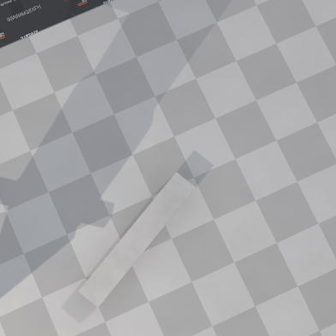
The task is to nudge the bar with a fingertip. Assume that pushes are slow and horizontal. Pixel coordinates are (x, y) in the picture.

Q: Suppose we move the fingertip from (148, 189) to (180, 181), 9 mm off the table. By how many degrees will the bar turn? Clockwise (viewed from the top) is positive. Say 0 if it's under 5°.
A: 11
